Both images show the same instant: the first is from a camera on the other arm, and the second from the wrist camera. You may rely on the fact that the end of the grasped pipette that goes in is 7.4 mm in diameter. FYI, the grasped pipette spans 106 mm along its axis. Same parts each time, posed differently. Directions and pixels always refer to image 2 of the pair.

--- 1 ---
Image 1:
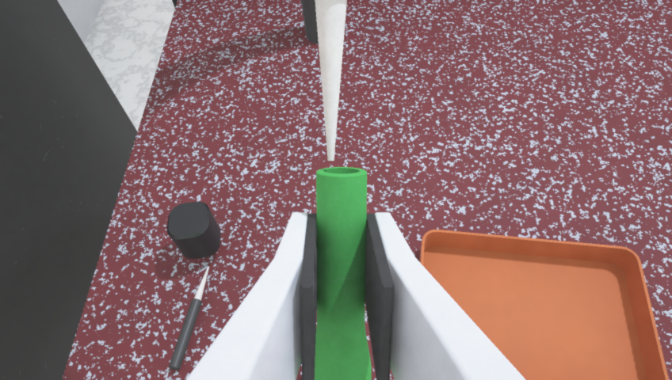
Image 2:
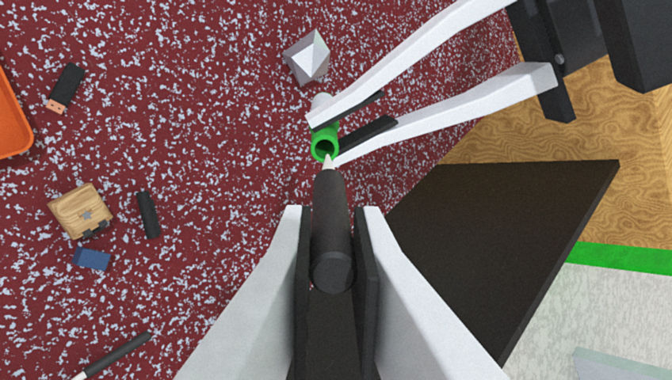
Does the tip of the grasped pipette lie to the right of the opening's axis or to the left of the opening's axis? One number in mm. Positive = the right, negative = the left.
1

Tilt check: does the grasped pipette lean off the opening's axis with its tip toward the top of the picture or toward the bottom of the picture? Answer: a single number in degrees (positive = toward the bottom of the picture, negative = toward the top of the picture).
0

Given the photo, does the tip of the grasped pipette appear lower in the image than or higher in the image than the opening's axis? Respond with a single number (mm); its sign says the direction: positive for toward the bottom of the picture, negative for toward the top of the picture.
2

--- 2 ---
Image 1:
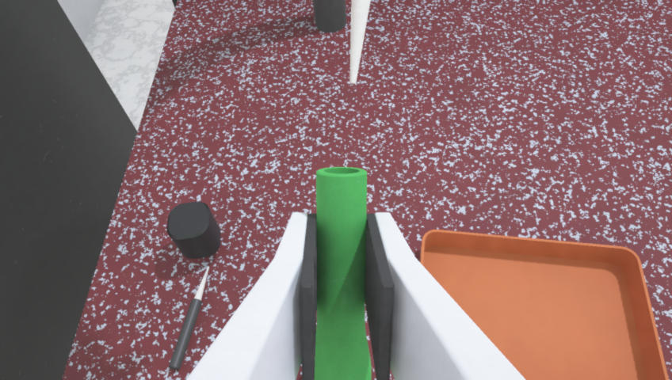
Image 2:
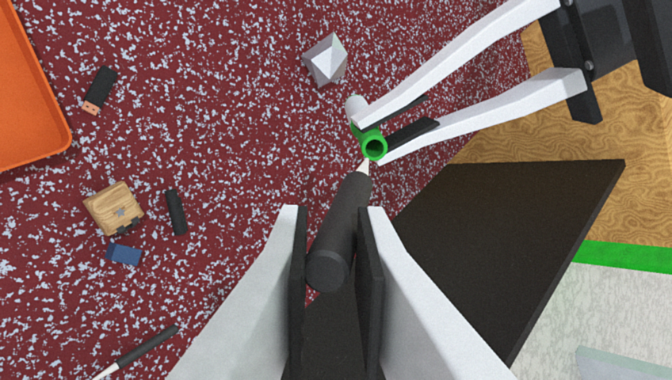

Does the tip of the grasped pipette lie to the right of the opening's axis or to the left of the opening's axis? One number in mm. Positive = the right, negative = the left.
-6

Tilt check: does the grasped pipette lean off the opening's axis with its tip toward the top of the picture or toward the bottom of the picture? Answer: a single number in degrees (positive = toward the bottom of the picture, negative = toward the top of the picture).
1

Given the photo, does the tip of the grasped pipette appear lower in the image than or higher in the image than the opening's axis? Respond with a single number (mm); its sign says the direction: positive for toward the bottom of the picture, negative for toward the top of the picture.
0

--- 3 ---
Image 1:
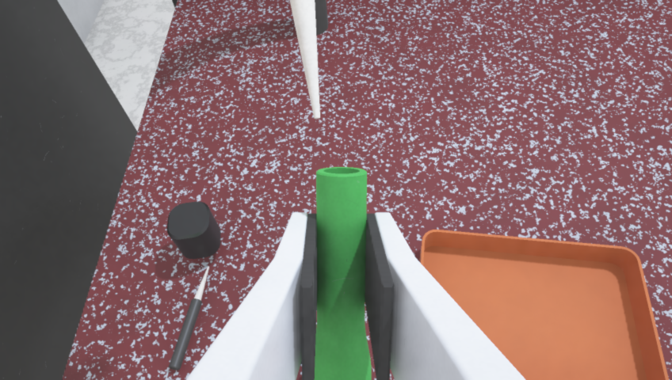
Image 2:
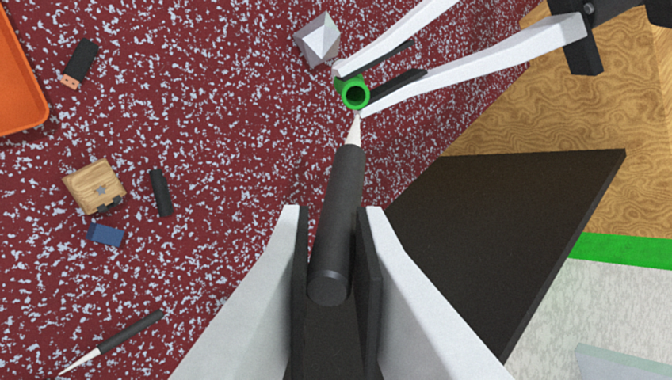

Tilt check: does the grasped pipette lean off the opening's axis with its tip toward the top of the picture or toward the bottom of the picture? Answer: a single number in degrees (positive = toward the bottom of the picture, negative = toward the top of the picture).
-12

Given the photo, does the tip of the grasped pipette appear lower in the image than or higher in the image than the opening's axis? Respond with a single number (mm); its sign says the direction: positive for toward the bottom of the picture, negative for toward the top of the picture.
7
